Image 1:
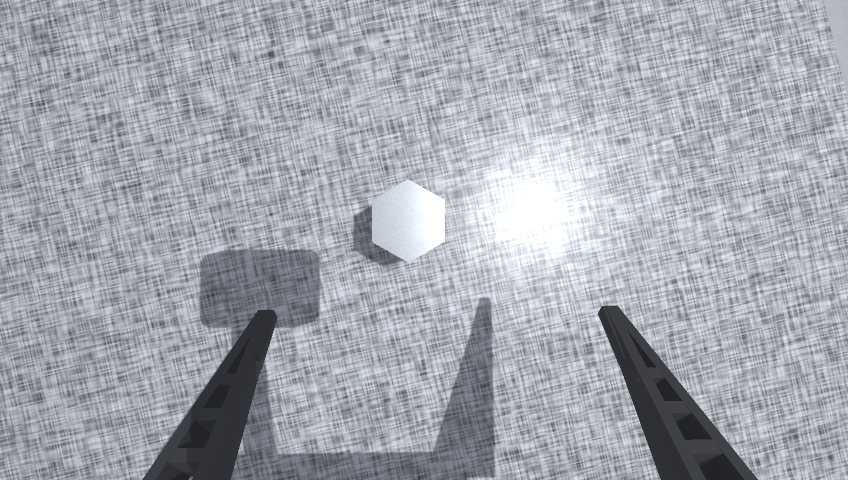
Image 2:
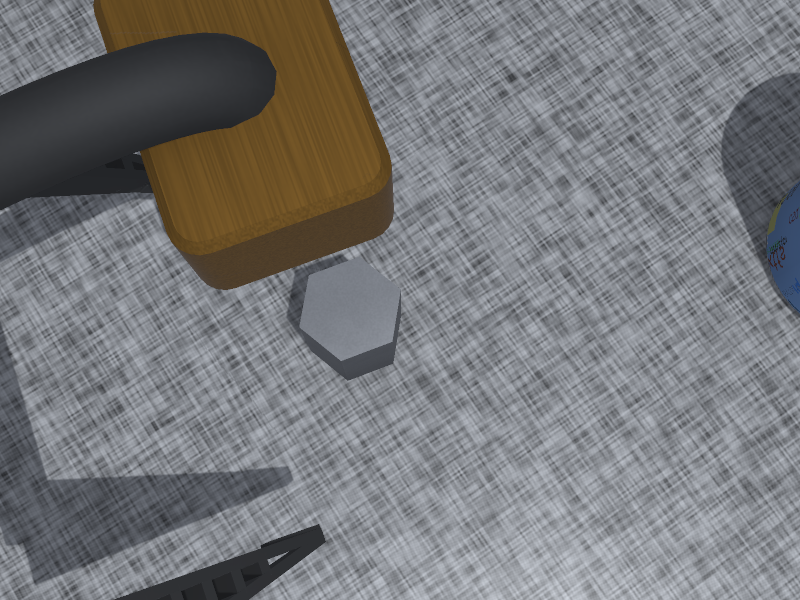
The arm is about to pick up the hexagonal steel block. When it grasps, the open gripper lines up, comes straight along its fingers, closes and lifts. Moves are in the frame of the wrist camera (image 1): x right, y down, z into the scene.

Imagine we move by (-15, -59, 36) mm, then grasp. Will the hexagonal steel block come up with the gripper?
No.

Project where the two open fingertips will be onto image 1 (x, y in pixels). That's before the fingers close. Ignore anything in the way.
(274, 156) and (524, 154)

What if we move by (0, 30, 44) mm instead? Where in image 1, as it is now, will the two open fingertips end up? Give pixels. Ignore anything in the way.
(315, 361) and (553, 358)

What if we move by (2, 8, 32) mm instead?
(312, 317) and (568, 314)
